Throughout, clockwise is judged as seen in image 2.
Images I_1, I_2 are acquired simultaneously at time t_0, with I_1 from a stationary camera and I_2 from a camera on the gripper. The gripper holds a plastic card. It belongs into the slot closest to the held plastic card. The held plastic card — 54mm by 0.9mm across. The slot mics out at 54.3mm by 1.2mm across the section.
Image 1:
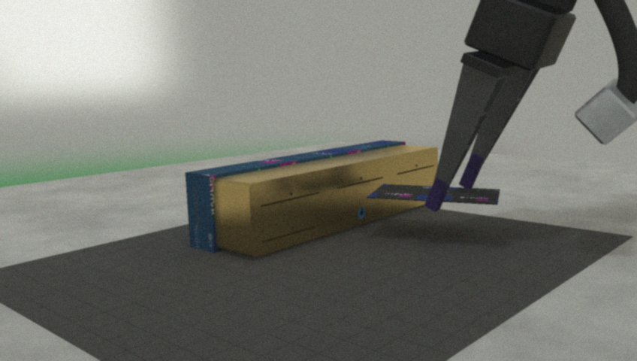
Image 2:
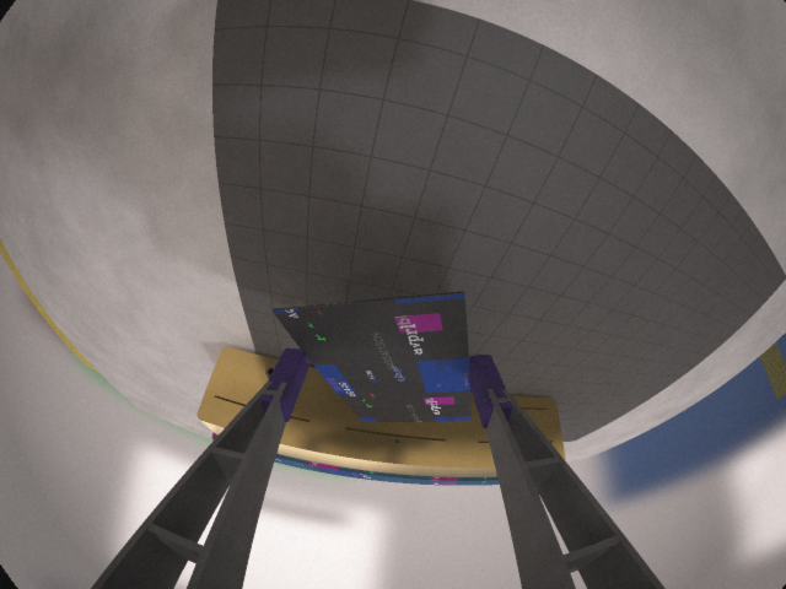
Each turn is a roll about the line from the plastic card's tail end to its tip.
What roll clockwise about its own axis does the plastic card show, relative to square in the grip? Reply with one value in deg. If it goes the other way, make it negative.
4
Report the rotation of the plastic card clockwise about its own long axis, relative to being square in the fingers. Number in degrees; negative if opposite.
4
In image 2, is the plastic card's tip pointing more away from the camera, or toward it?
Away
